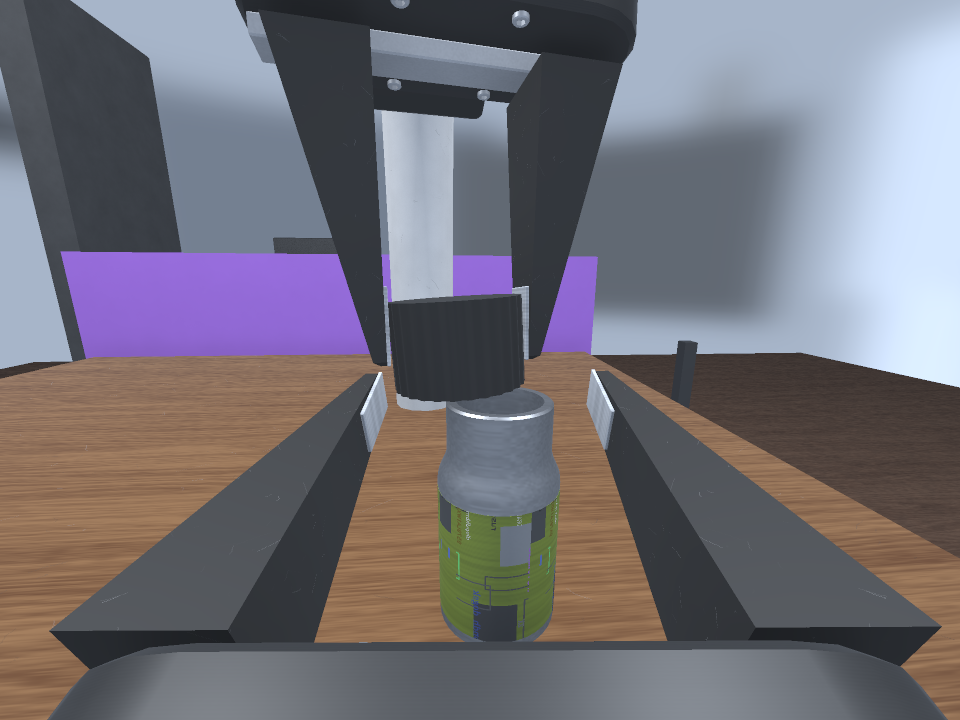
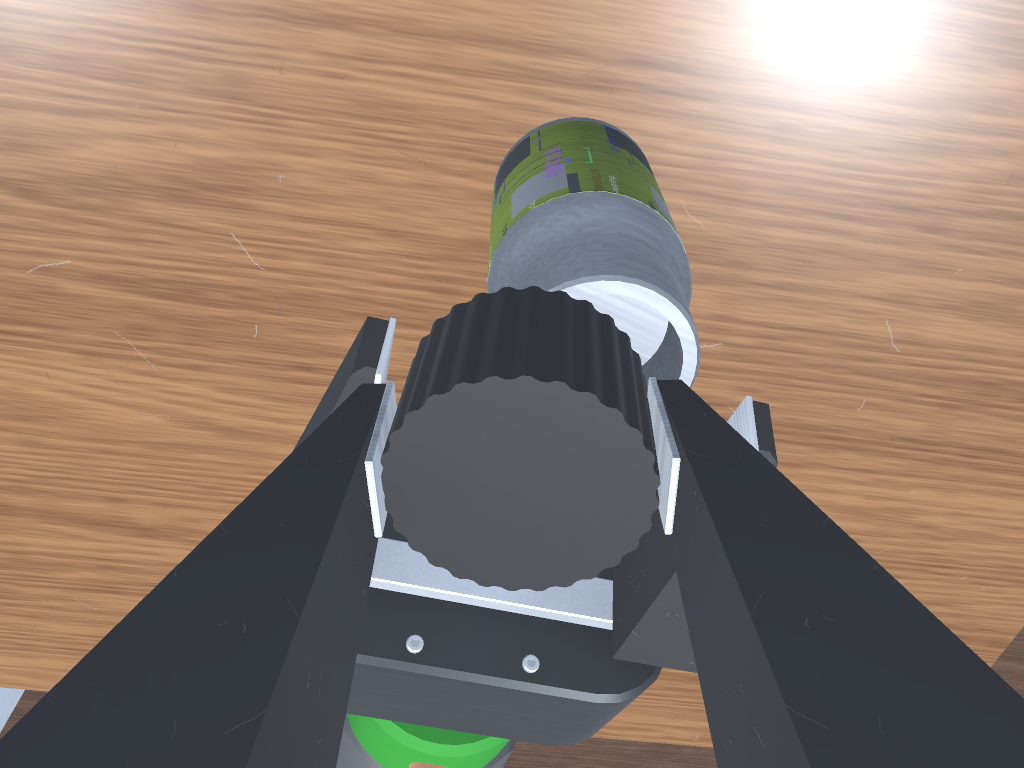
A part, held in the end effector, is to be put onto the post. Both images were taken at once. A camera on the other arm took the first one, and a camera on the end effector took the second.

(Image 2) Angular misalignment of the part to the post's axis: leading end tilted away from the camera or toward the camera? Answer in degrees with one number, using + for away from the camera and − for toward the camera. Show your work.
Leading end at (526, 392)
30 mm back along its center line: (518, 489)
If it were straight, that would be at (529, 493)
The difference has a component of 4.8 px toward the camera
At about 4.37 px/mm, that's 4.8 / 4.37 = 1.1 mm
Its back end leans asin(1.1 / 30) = 2° that way, so its leading end points away from the camera
=> 2
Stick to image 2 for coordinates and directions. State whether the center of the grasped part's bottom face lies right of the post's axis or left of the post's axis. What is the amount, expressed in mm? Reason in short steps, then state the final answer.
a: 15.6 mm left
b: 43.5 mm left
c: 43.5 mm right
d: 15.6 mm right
Leading end at (526, 392), post at (600, 366)
Gap along the axis ≈ 7.9 mm
Pushed straight on, it lands at (526, 370)
Its miss has a component of 74.6 px left
Scale that way ≈ 4.77 px/mm
Offset = 74.6 / 4.77 = 15.6 mm
=> a
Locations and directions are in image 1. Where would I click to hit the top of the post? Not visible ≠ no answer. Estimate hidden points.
(499, 399)
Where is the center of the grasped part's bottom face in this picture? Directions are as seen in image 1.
(460, 382)
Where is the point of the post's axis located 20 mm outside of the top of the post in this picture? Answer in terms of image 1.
(500, 348)
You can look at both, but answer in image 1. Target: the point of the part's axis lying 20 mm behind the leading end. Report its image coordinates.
(456, 329)
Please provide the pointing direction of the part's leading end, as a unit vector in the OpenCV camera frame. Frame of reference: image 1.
[0.06, 0.97, 0.22]
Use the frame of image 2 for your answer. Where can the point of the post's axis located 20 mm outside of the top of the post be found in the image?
(610, 424)
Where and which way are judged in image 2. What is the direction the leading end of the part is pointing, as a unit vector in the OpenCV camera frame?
[0.06, -0.55, 0.84]
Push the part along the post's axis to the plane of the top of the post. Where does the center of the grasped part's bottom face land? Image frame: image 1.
(460, 403)
